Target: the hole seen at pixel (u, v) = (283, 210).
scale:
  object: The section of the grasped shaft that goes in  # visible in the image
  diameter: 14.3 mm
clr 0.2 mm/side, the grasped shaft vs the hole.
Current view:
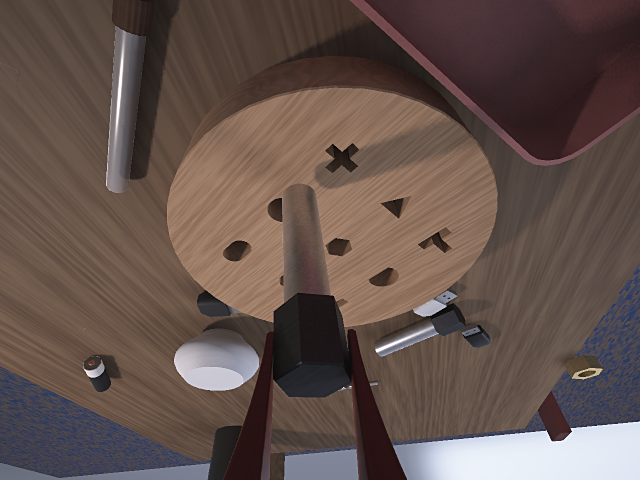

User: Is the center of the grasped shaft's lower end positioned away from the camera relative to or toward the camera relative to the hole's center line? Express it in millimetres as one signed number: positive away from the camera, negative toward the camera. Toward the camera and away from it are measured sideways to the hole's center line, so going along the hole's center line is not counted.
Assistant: -15
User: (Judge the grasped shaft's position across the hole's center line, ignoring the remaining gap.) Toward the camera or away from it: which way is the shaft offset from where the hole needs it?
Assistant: Toward
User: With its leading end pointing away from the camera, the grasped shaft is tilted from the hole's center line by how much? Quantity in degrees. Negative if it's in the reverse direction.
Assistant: +3.4
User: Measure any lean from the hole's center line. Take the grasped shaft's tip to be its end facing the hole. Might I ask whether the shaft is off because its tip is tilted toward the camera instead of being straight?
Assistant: No
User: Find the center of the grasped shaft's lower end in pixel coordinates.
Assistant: [299, 198]
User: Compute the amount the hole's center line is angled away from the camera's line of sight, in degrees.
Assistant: 40.4°
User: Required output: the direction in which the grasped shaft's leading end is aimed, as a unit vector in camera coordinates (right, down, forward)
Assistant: [-0.09, -0.67, 0.74]
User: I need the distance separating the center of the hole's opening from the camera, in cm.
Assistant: 15.8 cm
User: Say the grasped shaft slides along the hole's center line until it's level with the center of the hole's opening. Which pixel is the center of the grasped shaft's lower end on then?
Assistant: [299, 185]
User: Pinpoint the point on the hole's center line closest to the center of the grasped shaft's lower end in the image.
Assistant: [282, 223]
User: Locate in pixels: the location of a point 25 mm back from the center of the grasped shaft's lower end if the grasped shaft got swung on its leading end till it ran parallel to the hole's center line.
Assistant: [298, 241]
